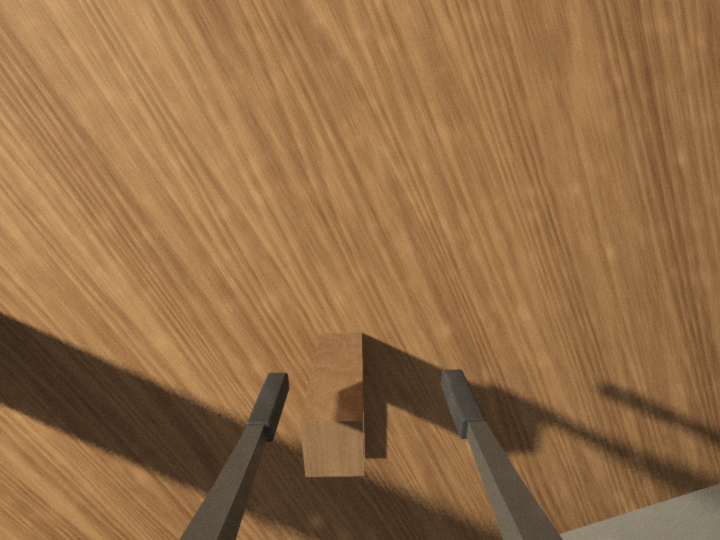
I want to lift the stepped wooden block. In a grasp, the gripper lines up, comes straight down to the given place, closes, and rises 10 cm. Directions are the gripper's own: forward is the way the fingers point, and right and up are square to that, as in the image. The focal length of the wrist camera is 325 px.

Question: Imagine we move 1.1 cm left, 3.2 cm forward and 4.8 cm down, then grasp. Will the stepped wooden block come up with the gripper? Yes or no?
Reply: Yes

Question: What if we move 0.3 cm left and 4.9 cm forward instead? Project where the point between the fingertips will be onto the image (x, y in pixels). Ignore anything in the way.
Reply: (358, 323)

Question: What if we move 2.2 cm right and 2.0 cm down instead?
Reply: (418, 419)

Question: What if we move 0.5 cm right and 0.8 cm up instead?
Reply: (378, 362)

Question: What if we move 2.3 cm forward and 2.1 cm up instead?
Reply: (363, 307)
